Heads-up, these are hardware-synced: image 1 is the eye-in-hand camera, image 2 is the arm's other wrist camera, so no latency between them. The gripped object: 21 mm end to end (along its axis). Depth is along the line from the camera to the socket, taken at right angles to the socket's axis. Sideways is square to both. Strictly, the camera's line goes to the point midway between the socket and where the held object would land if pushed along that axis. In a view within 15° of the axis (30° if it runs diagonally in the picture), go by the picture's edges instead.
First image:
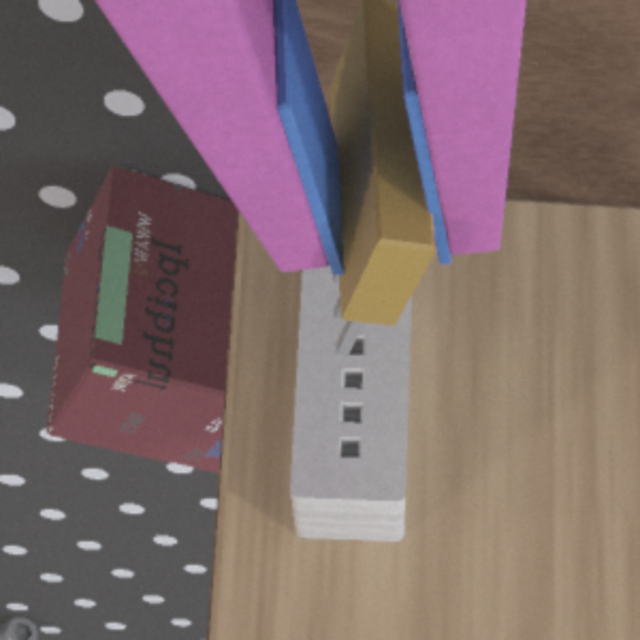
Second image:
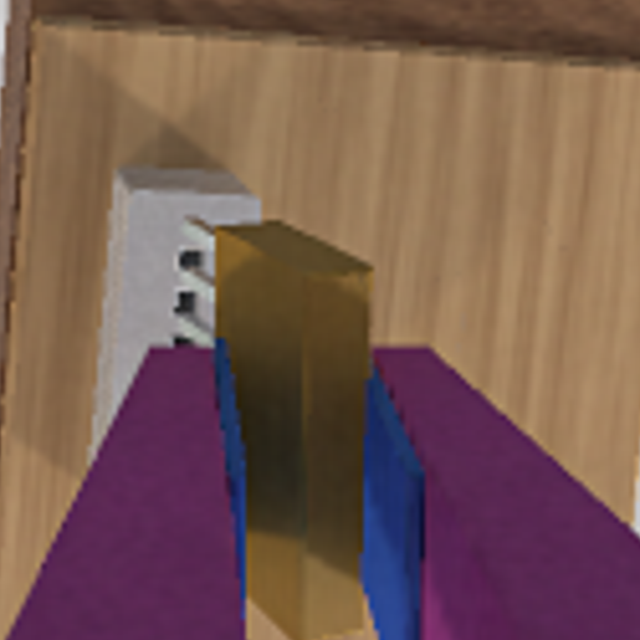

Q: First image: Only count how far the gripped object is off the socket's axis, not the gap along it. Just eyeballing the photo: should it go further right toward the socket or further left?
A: It should go further right.
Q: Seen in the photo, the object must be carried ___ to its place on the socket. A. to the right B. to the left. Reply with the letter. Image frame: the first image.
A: A
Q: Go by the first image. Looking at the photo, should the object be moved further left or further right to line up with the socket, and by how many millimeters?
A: Further right, 1.1 mm
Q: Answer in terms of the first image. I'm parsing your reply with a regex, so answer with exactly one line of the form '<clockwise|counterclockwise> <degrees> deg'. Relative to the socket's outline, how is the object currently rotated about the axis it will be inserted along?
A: counterclockwise 4.8 deg
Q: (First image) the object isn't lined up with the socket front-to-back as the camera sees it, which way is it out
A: back, away from the camera
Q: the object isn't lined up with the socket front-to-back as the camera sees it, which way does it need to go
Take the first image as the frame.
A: forward, toward the camera
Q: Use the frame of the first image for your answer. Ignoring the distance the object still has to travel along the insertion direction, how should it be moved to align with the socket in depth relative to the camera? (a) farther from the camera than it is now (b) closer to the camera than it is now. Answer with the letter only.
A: b
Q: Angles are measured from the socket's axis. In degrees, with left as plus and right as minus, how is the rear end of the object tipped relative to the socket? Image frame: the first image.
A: -14.5°
